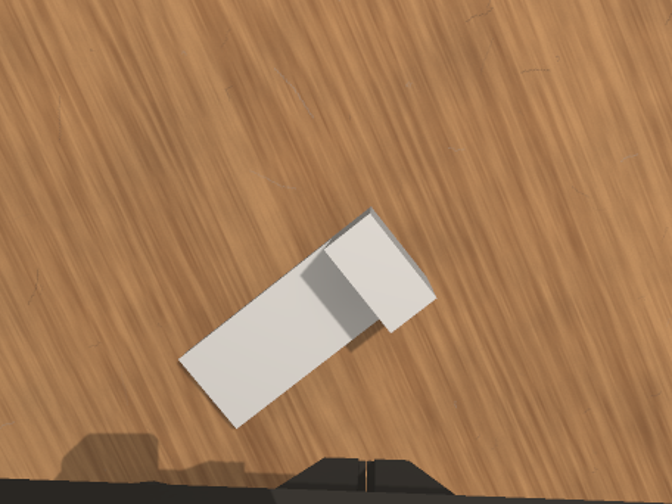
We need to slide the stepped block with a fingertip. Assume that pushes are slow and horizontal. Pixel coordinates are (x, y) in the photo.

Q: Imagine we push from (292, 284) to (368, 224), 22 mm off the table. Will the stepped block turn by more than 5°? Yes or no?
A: Yes
